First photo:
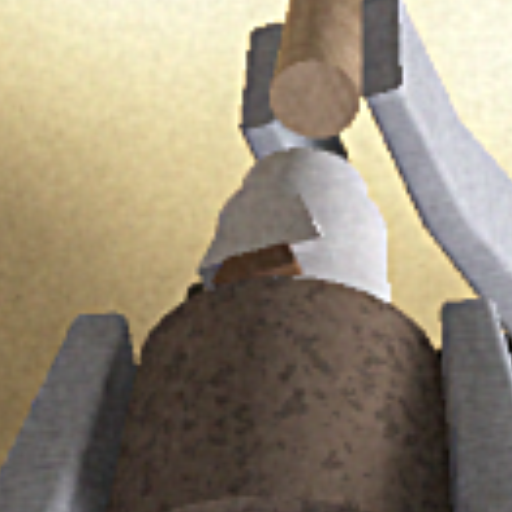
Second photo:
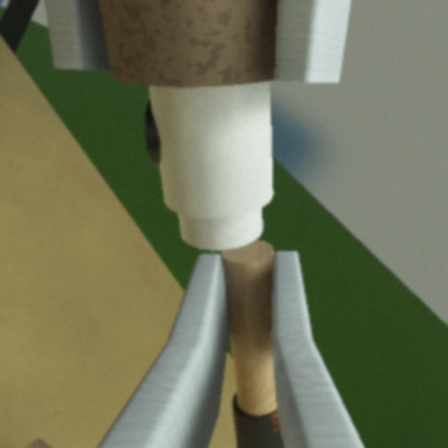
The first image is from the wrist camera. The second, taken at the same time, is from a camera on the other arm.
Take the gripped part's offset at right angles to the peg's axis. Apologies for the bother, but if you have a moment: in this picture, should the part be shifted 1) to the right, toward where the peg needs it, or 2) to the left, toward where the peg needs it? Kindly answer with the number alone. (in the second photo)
1

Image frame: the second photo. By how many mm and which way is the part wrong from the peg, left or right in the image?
5 mm left

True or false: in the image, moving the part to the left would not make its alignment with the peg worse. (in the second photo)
False

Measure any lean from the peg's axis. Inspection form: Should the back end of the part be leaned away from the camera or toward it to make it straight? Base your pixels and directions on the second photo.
The back end should be leaned 3° away from the camera.

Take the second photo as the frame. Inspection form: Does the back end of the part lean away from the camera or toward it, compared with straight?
The back end leans 3° toward the camera.

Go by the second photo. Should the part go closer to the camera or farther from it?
Farther

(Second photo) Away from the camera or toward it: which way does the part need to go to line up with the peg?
away

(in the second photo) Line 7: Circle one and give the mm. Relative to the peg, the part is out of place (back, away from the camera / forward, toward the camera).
Forward, toward the camera, 8 mm
